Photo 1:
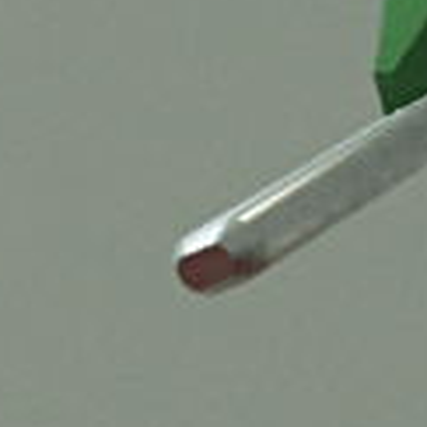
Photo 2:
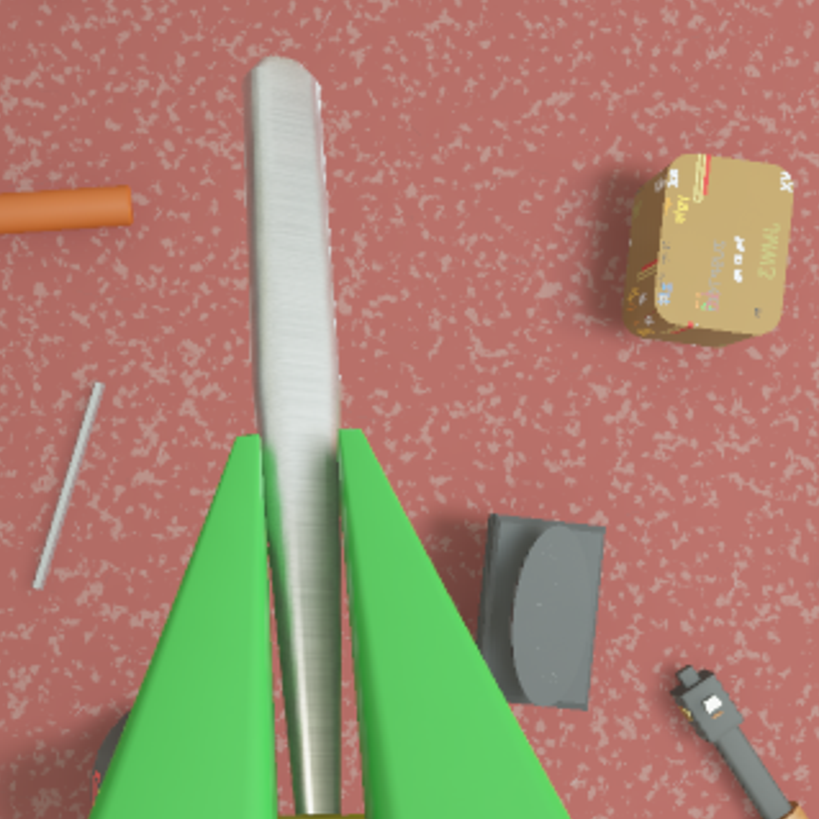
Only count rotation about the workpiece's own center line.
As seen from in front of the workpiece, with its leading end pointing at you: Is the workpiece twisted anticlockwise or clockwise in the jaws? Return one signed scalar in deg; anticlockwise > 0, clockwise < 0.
+20.0
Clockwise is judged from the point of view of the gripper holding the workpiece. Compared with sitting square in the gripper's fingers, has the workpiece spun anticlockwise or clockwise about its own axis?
Clockwise
